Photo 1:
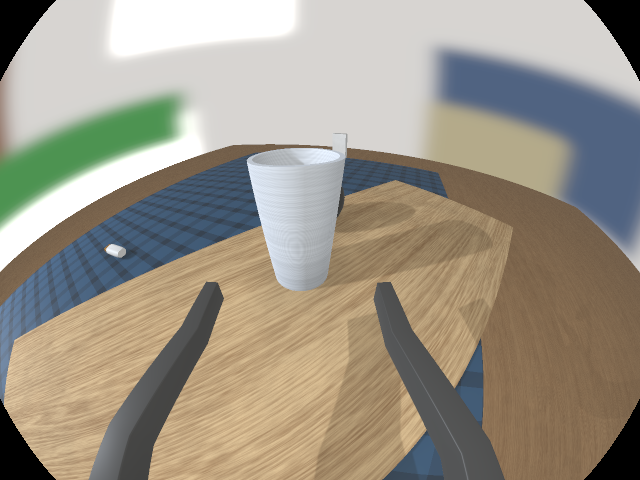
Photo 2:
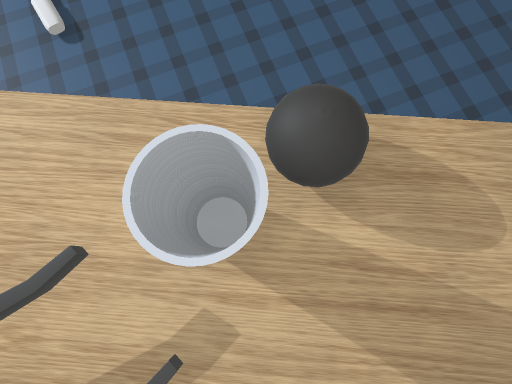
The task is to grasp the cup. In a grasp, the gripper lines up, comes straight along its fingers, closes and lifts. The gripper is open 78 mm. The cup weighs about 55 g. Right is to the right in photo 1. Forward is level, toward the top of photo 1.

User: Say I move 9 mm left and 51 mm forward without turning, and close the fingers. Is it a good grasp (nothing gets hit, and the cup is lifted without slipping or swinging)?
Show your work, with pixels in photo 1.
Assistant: Open fingertips: [233, 237] and [347, 236]
Their height above the table: 49 mm
Way in: clear.
The fingers overlap it by 8 mm from their tips.
They meet a corner or a slope.
That's too steep for friction to hold.
Answer: No

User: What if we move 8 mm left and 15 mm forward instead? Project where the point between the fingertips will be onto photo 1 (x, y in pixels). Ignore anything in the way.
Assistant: [283, 273]

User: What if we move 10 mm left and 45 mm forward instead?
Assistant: [286, 241]
